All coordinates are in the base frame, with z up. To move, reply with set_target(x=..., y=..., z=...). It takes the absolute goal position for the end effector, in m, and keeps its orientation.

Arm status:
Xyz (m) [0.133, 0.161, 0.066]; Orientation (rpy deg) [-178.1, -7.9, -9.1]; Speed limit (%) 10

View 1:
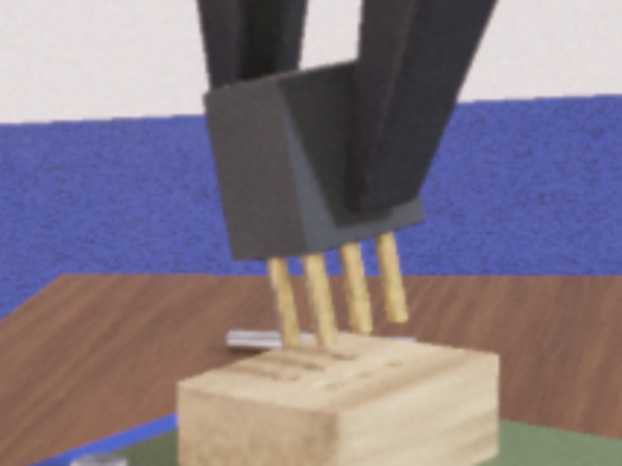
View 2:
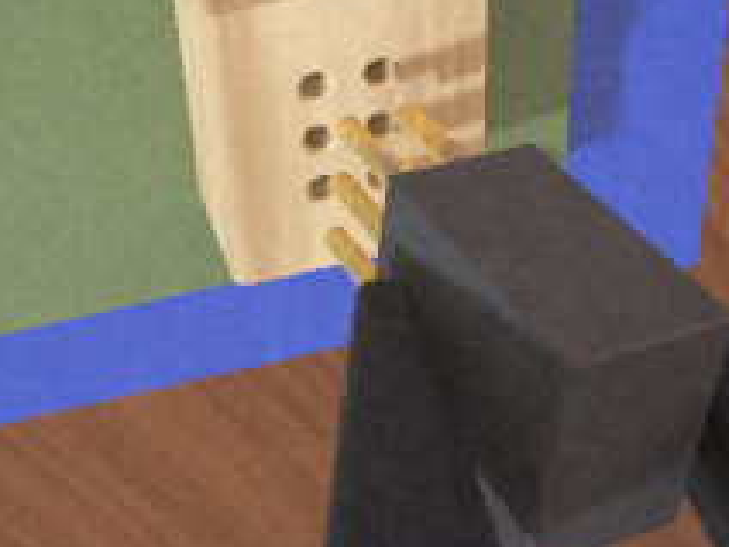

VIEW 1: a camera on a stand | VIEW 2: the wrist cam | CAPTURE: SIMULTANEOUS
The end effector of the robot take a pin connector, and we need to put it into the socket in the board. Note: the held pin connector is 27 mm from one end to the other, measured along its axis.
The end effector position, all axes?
[0.133, 0.161, 0.066]
